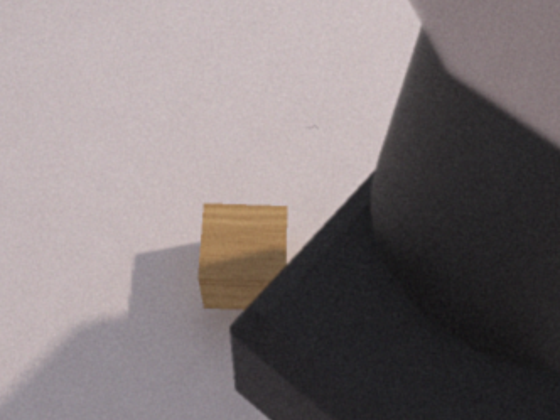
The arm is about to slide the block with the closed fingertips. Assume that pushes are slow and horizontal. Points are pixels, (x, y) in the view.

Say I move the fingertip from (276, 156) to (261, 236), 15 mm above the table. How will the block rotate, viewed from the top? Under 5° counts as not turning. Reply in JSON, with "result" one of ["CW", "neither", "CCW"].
{"result": "CW"}
